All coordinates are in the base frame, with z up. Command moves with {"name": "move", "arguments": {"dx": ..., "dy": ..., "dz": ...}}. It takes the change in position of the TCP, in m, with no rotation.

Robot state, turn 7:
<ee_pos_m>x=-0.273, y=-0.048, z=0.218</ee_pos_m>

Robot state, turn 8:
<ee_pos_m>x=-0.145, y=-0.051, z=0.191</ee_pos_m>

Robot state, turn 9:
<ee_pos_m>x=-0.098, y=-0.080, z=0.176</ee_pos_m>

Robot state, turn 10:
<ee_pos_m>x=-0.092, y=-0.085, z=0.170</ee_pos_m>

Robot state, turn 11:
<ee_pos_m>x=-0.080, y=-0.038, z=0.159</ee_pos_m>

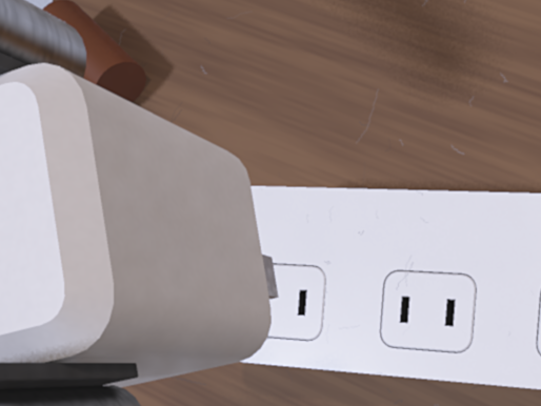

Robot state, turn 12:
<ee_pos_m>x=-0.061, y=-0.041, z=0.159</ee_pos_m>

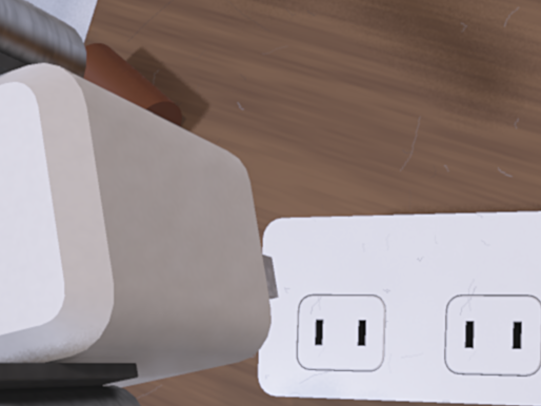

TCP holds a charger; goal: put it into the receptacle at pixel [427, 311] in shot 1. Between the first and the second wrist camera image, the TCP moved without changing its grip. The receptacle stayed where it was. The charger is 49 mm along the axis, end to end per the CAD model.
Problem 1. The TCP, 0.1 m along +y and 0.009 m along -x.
{"name": "move", "arguments": {"dx": -0.009, "dy": 0.100, "dz": 0.000}}
